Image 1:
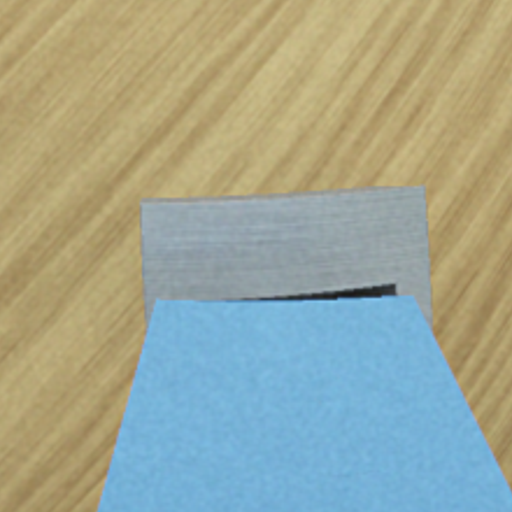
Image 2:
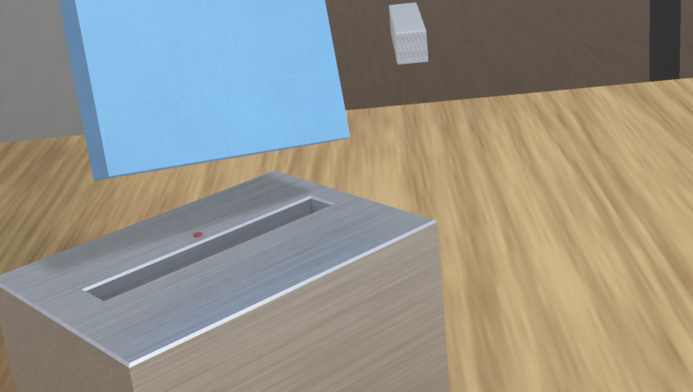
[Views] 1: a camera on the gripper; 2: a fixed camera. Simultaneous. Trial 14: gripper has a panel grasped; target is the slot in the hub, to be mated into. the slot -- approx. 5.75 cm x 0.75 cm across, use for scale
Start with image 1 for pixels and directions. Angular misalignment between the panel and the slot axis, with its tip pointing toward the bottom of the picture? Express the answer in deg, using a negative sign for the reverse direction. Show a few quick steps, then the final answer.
Tip at [285, 313]
50 mm back along its center line: [301, 461]
If it were straight, that would be at [351, 373]
The difference has a component of 90.2 px toward the bottom of the picture
At about 5.72 px/mm, that's 90.2 / 5.72 = 15.8 mm
Its rear end leans asin(15.8 / 50) = 18° that way, so its tip points toward the top of the picture
Answer: -18

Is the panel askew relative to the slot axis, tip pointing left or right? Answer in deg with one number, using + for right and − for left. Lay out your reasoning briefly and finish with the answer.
Tip at [285, 313]
50 mm back along its center line: [301, 461]
If it were straight, that would be at [351, 373]
The difference has a component of 44.3 px left
At about 6.4 px/mm, that's 44.3 / 6.4 = 6.9 mm
Its rear end leans asin(6.9 / 50) = 8° that way, so its tip points right
Answer: +8

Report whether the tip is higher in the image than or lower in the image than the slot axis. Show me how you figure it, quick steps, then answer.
Tip at [285, 313], slot at [288, 310]
Gap along the axis ≈ 18.2 mm
Pushed straight in, it lands at [270, 299]
Its miss has a component of 11.5 px toward the top of the picture
Scale that way ≈ 3.81 px/mm
Offset = 11.5 / 3.81 = 3.0 mm
Answer: Higher

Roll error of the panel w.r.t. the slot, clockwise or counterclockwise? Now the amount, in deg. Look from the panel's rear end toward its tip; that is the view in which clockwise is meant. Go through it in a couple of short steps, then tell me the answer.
Across its tip, its midline runs from [157, 311] to [411, 307]
Matched to the slot, that would run from [157, 314] to [411, 305]
So it's rolled about 1° clockwise
Answer: 1° clockwise

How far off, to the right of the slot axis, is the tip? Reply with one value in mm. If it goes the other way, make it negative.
-4.4

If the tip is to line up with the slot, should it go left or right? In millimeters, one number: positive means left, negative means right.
-4.4
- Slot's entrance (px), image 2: [217, 243]
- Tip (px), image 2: [230, 157]
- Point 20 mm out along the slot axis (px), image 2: [202, 152]
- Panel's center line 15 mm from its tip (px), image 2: [216, 84]
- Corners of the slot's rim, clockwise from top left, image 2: [85, 289], [310, 196], [332, 203], [104, 299]
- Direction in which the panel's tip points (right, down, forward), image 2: [0.18, 0.98, 0.03]
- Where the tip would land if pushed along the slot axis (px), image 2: [242, 240]
